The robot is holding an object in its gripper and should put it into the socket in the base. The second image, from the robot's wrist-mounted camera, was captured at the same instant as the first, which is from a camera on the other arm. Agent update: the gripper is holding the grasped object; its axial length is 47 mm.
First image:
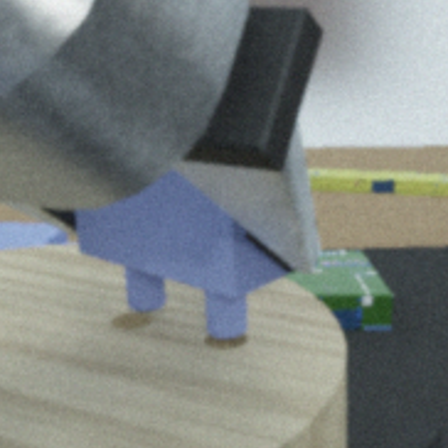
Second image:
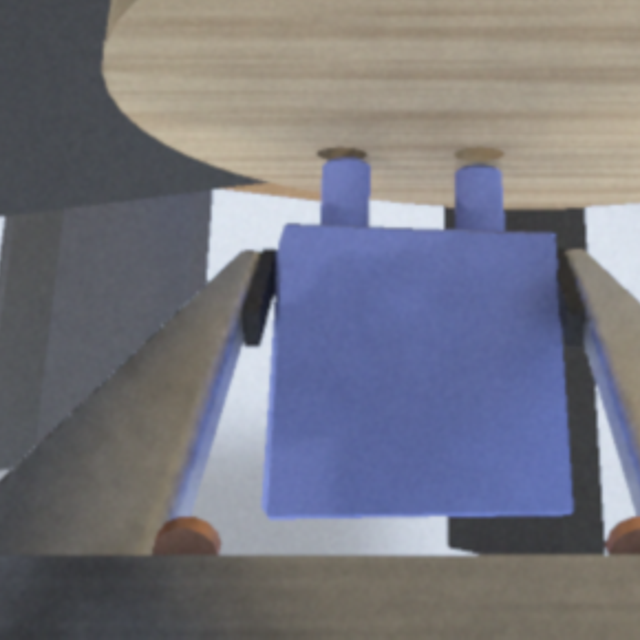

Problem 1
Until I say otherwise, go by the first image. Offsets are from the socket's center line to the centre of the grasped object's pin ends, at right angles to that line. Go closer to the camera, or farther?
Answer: Closer.
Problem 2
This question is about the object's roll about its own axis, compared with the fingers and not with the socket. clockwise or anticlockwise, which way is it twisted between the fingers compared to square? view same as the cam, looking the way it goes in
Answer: clockwise
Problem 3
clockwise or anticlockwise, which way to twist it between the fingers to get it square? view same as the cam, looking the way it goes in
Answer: anticlockwise
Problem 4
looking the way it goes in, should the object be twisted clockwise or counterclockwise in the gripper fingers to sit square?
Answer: counterclockwise
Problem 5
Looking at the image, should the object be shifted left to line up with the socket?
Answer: Yes
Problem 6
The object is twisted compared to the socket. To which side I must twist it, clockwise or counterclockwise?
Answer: Counterclockwise
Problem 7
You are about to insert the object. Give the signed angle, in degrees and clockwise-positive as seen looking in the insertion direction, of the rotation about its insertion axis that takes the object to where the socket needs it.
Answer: -11°
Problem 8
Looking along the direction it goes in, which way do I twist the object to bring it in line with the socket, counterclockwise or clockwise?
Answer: Twist it 11° counterclockwise.
